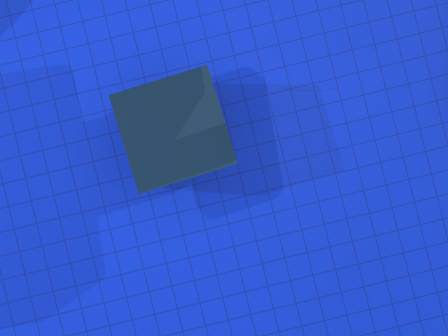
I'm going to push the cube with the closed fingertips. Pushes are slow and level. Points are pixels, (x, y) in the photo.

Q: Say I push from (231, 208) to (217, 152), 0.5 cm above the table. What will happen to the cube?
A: It slides, and turns counterclockwise by about 25° (seen from above).
